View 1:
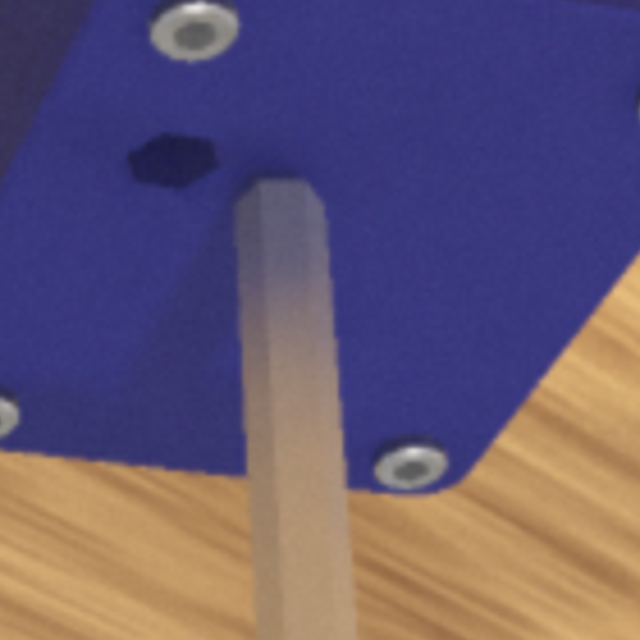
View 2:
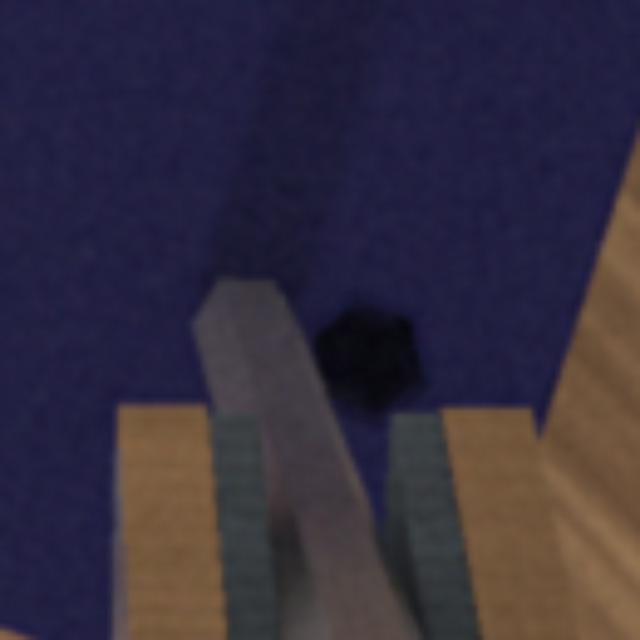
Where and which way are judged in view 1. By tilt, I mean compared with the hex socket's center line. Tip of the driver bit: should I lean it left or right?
Left.
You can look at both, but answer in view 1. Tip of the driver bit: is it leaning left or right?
Right.
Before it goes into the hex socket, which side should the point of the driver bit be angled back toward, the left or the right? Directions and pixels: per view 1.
It should be angled back toward the left.
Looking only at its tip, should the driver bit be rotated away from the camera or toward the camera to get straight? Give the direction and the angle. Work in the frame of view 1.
Toward the camera, 7°
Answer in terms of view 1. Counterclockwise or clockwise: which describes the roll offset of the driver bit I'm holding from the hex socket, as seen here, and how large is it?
Counterclockwise, 18°.
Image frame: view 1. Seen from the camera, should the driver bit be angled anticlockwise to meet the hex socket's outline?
No
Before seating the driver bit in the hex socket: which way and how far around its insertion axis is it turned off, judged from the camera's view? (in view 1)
counterclockwise 18°
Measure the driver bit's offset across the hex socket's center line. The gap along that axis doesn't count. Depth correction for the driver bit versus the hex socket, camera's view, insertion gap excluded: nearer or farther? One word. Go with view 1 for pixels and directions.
nearer
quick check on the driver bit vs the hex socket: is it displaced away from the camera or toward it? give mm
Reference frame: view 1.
away from the camera, 2.5 mm
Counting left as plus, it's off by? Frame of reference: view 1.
-5.7 mm
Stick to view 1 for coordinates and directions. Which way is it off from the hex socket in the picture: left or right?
Right
